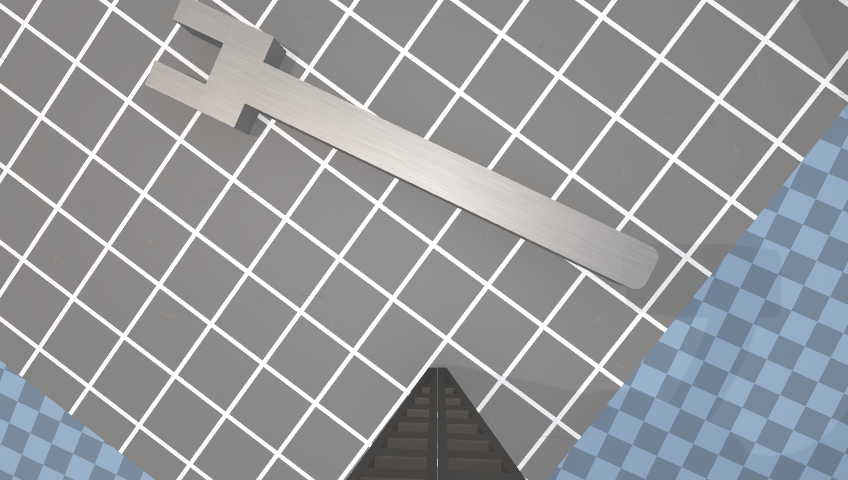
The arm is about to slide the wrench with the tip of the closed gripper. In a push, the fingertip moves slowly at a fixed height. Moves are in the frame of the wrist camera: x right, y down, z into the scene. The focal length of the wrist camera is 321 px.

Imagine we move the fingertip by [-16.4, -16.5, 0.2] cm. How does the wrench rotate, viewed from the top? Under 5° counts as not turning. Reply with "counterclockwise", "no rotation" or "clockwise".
no rotation

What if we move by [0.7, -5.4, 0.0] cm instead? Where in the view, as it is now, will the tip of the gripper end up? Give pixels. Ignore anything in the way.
[454, 265]

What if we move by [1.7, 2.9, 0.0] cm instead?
[476, 447]

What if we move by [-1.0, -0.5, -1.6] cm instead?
[414, 390]
